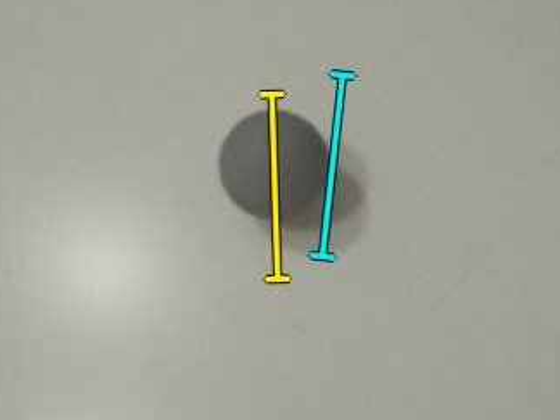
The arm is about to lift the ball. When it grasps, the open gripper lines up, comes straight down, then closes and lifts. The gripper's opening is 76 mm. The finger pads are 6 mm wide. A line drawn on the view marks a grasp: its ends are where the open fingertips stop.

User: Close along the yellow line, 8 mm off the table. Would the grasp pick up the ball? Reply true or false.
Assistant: true
